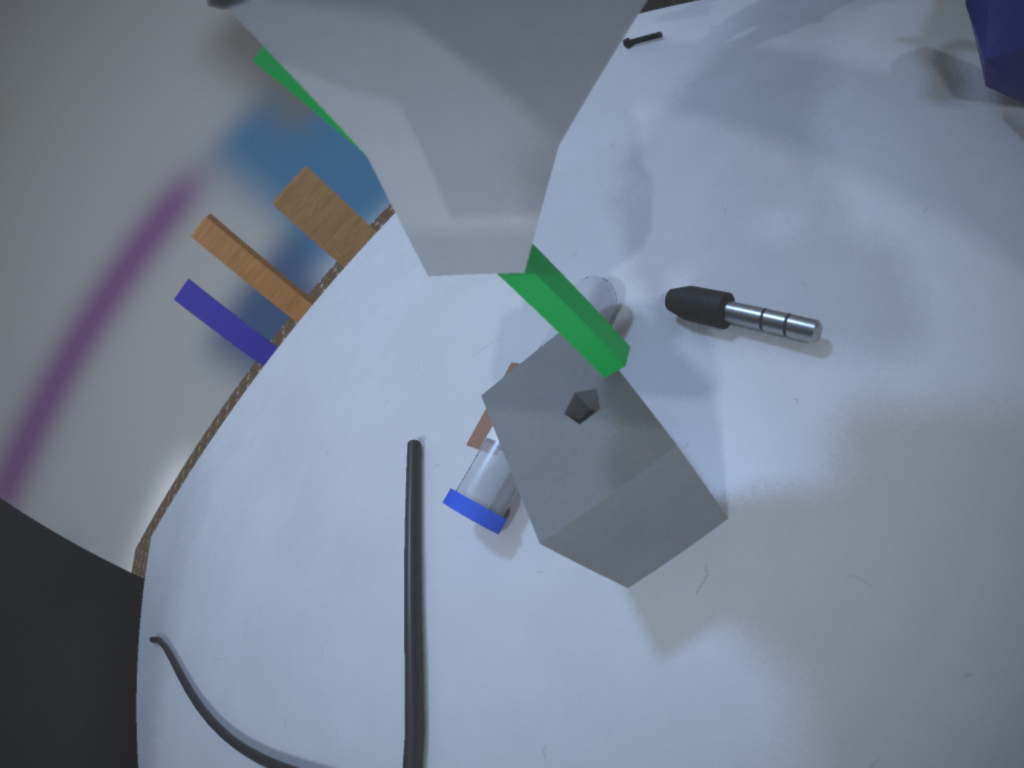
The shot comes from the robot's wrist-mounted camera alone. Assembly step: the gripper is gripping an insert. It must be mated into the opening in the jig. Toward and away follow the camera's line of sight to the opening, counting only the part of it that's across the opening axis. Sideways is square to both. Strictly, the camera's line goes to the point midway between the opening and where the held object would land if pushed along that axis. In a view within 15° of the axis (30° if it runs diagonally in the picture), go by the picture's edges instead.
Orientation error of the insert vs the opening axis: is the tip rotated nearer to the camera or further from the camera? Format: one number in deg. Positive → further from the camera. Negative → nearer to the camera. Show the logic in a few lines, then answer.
If it were straight, the insert would be seen about 45° from end-on
It's seen about 56° from end-on
Its rear end leans 56 - 45 = 11° further from the camera, so its tip points nearer to the camera
So: -11

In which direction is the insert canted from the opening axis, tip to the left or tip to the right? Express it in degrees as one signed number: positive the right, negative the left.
4

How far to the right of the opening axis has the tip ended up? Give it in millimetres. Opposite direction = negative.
10.7

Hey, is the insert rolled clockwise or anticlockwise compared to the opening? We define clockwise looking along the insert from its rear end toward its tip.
Clockwise

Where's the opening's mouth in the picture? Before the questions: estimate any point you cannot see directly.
x=582, y=405

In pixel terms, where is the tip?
x=614, y=360

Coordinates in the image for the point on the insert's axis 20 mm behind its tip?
x=549, y=294

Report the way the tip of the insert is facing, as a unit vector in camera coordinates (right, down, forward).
[0.69, 0.57, 0.45]

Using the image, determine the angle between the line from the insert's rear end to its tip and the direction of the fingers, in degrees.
44°

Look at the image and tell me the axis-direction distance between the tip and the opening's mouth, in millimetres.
2.3 mm

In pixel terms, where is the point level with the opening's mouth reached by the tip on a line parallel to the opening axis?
x=619, y=366
